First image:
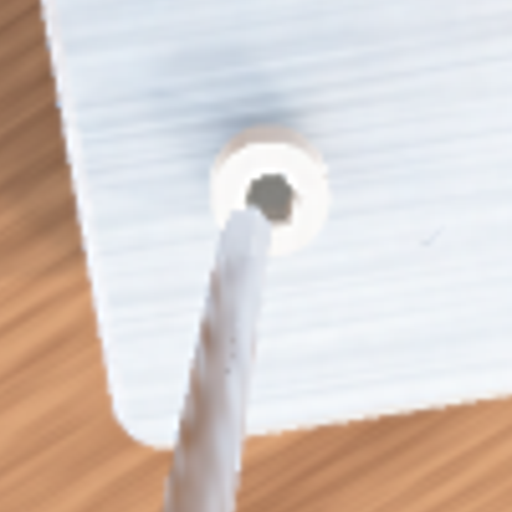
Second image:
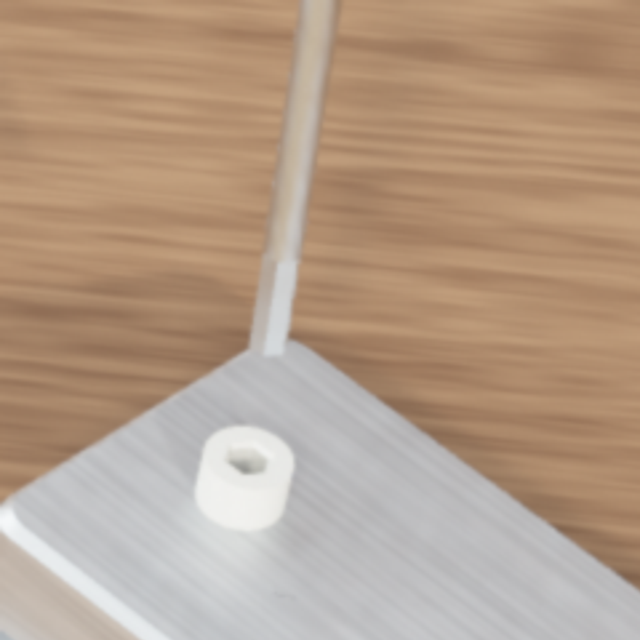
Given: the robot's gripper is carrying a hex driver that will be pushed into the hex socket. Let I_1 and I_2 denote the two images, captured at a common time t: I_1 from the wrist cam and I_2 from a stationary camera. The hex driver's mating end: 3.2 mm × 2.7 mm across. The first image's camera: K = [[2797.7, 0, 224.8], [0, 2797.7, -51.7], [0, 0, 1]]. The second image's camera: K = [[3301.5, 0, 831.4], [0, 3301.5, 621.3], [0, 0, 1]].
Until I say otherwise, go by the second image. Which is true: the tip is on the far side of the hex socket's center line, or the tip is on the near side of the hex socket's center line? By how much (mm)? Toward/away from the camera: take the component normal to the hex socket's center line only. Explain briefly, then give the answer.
The second image: tip at (267,346), hex socket at (249,458)
The first image: tip at (246,229), hex socket at (270,199)
Let g be the gap along the axis, d the offset away from the second image's camera, and s the offset to the right in the second image
s ≈ -0.5 mm
In the second image it looks 9.3 mm out along the axis: 0.73 g + 0.69 d = 9.3
In the first image it looks 1.7 mm out along the axis: 0.26 g - 0.76 d - 0.6 s = 1.7
Solving: g = 10.9 mm, d = 1.9 mm
Final answer: far side, 1.9 mm
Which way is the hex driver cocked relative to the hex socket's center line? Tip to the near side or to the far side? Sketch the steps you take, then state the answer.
Tip at (267,346)
30 mm back along its center line: (314,42)
If it were straight, that would be at (332,55)
The difference has a component of 8.4 px to the far side
At about 7.91 px/mm, that's 8.4 / 7.91 = 1.1 mm
Its tail end leans asin(1.1 / 30) = 2° that way, so its tip points to the near side
Final answer: near side
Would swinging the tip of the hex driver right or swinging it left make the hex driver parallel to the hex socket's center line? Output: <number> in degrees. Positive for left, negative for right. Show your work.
Tip at (267,346)
30 mm back along its center line: (314,42)
If it were straight, that would be at (332,55)
The difference has a component of 20.3 px left
At about 13.47 px/mm, that's 20.3 / 13.47 = 1.5 mm
Its tail end leans asin(1.5 / 30) = 3° that way, so its tip points right
Final answer: 3
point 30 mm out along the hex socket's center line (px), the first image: (282,345)
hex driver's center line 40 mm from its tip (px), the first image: (204,471)
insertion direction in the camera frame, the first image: [0.00, -0.17, 0.99]
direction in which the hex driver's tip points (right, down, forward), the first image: [0.06, -0.18, 0.98]
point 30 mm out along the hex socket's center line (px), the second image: (310,183)
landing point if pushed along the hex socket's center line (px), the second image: (246,441)
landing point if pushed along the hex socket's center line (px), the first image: (244,183)
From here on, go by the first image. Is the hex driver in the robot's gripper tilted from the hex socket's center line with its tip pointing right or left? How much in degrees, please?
right, 3°
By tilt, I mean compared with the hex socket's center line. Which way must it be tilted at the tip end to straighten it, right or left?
left
